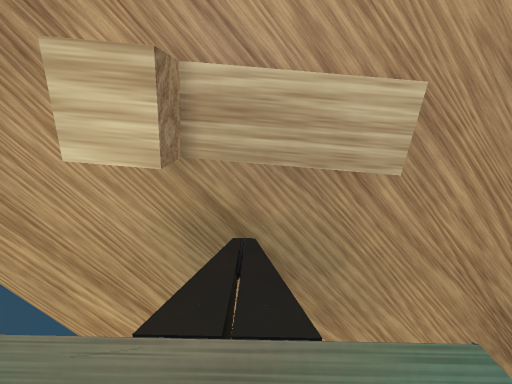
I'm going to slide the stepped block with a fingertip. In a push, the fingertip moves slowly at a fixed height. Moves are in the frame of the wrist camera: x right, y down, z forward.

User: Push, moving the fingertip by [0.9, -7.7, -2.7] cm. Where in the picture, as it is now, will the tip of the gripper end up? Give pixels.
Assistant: [259, 98]

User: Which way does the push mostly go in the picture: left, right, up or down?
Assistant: up

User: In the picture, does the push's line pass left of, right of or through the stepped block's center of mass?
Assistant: Right of it

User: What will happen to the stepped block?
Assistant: It slides, and turns counterclockwise by about 30° (seen from above).

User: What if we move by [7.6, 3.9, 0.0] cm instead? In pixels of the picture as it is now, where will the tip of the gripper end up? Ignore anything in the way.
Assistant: [367, 304]

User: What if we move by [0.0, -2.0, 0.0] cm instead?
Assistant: [244, 209]
